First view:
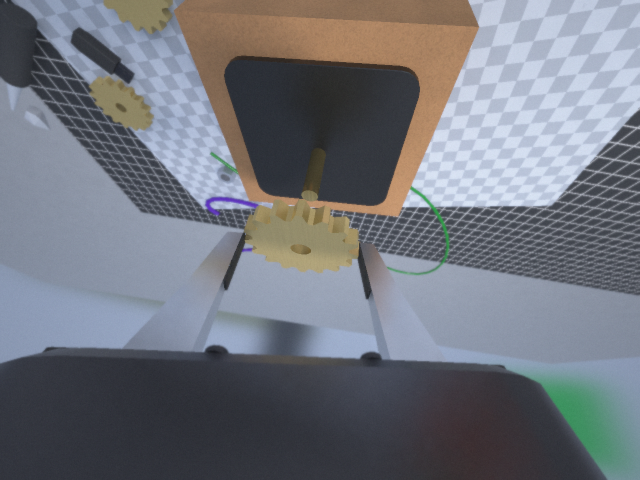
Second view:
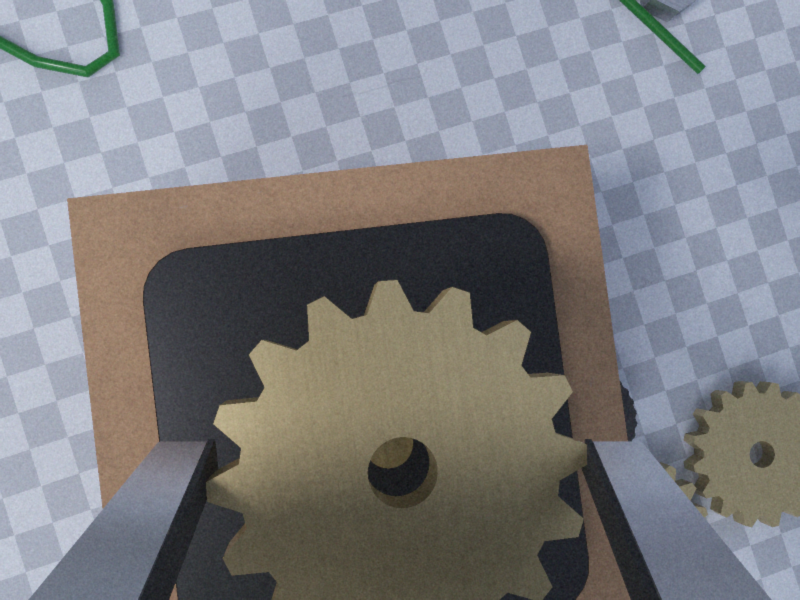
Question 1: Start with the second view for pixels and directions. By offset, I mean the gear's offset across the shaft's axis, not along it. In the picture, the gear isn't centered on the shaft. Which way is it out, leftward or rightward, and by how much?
Leftward, 1.0 mm
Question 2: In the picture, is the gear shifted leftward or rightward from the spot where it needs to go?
It's shifted leftward.
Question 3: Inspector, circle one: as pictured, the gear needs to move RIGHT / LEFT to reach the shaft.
Right
